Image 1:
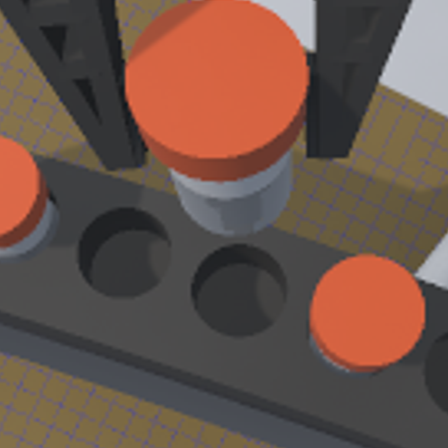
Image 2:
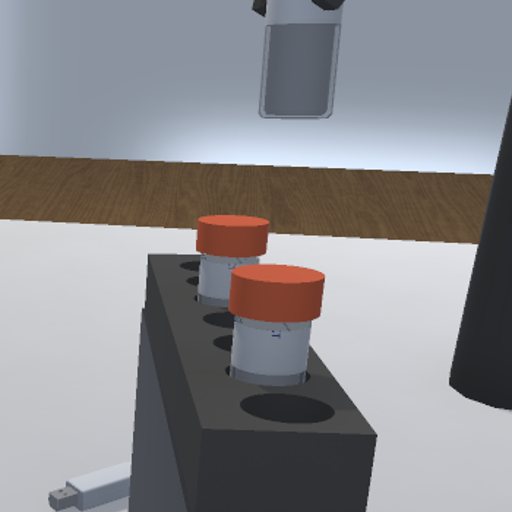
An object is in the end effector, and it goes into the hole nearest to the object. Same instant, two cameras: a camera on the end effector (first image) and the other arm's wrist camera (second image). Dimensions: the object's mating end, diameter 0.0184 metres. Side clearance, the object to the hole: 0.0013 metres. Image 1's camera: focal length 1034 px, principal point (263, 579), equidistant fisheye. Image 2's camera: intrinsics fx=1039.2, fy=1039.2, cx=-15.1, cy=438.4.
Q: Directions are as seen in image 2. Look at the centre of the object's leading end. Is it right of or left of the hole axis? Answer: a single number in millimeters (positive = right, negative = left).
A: 5.2
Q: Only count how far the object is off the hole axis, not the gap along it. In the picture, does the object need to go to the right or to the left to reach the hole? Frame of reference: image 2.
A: It needs to go to the left.
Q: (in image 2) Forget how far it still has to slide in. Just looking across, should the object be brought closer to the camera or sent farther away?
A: closer
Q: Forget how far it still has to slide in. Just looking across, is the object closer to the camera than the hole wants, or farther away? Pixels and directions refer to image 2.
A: farther away
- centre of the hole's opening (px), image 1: (239, 290)
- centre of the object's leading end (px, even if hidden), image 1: (234, 183)
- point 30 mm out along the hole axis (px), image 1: (237, 259)
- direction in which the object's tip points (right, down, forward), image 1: [0.02, -0.08, 1.00]
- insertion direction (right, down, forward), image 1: [-0.01, -0.08, 1.00]
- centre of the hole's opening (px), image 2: (251, 344)
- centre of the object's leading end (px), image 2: (294, 117)
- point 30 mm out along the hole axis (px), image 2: (262, 235)
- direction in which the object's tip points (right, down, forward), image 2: [0.00, 0.95, 0.32]
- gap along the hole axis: 59.8 mm
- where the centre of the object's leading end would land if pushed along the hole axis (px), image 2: (270, 343)
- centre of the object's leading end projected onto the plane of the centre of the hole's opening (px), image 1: (239, 263)
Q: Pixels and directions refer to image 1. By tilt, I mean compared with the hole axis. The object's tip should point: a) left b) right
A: a
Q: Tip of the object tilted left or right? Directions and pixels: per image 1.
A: Right
